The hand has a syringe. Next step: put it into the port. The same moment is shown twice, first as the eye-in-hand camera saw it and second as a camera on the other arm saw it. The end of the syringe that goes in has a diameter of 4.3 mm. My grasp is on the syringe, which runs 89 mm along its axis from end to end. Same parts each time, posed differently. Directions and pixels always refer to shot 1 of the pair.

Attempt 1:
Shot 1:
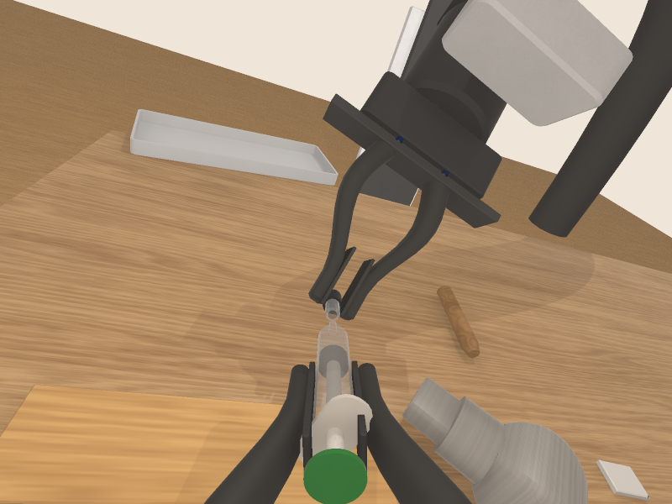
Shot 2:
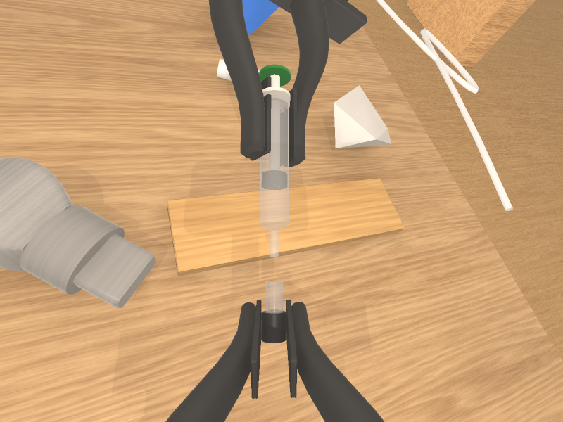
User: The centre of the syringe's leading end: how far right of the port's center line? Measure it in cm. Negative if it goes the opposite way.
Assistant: 0.00

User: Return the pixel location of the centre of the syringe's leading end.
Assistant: (332, 323)

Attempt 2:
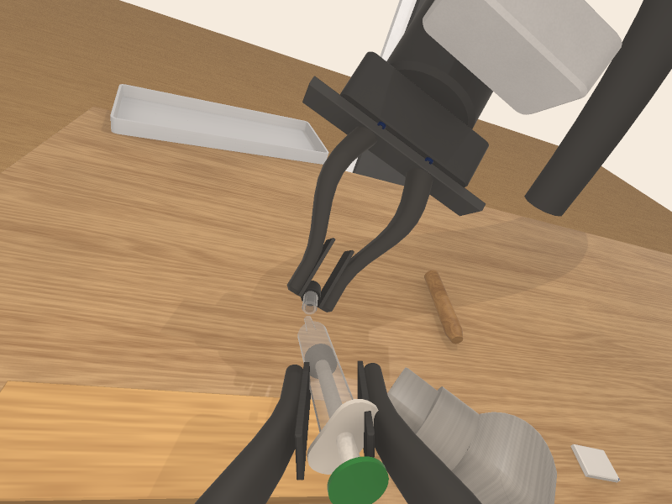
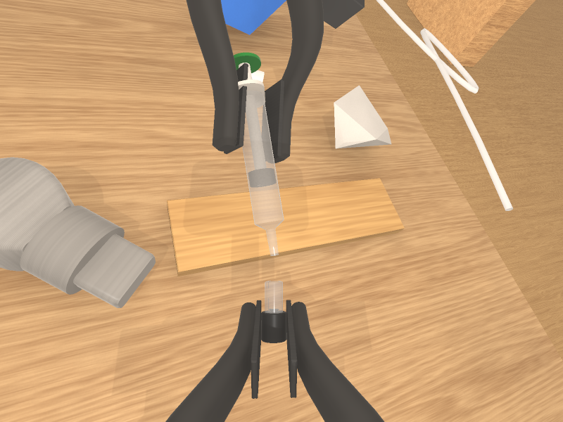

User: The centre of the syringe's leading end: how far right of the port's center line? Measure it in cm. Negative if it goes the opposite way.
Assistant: -0.03

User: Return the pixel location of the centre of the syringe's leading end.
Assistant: (307, 318)

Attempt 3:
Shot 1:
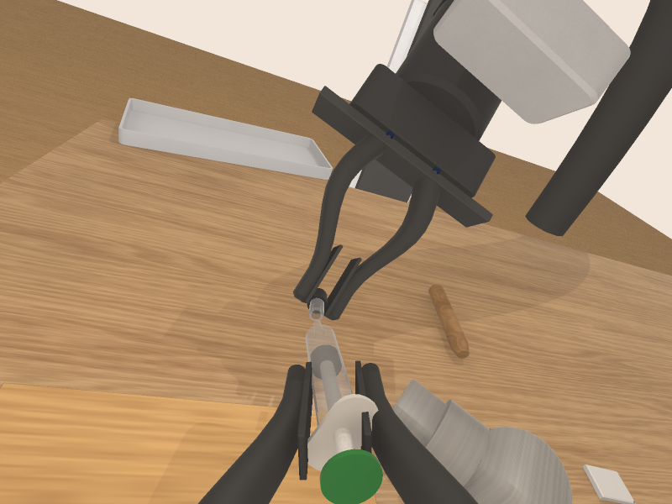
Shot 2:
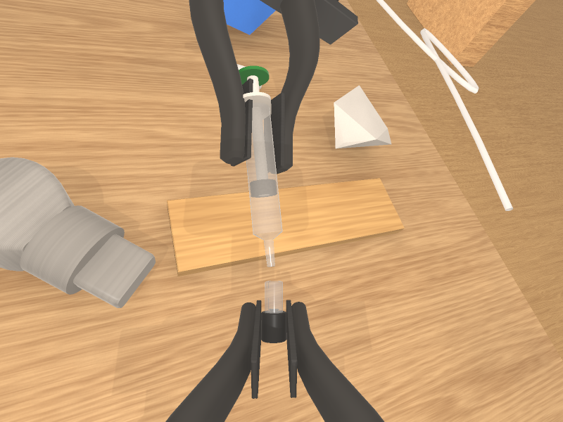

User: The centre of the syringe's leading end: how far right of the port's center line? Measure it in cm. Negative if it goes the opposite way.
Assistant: 0.07

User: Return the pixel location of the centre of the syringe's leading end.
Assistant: (317, 323)

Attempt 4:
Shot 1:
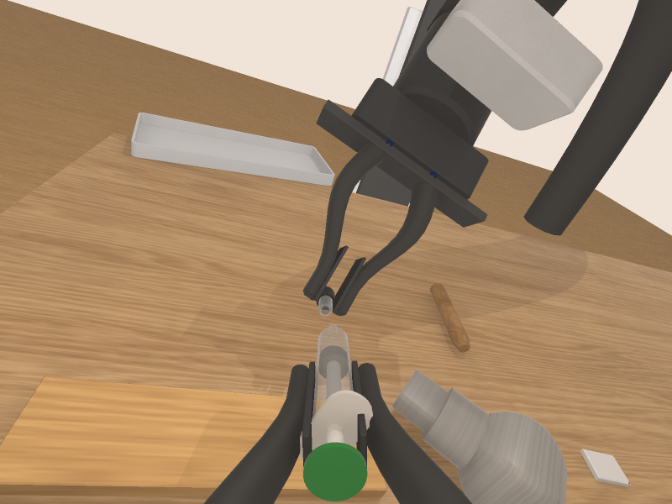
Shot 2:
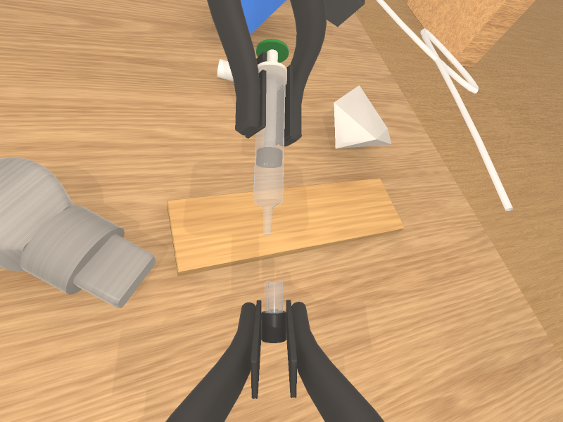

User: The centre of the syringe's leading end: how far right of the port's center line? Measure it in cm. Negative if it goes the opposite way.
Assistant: 0.39

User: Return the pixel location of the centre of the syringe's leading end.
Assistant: (332, 326)
